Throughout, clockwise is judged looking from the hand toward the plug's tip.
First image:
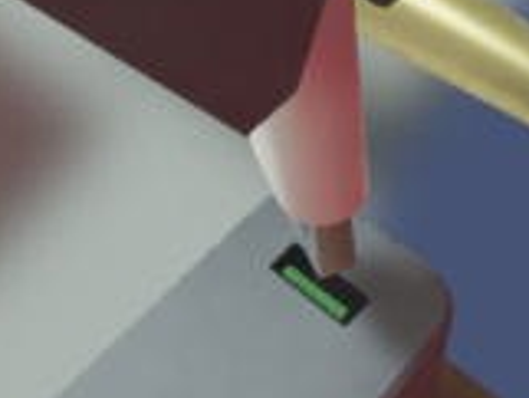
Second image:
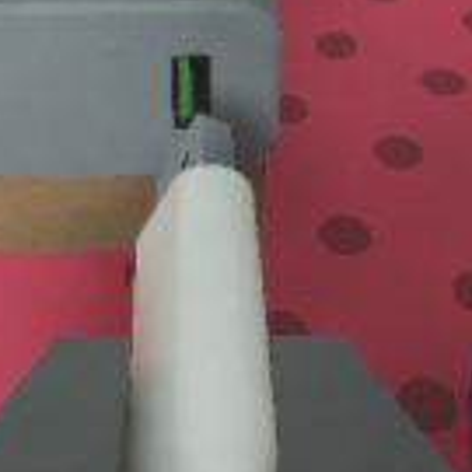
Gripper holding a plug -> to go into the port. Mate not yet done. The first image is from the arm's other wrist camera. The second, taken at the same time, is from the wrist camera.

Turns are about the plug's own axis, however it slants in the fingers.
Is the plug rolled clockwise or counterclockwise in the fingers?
Clockwise
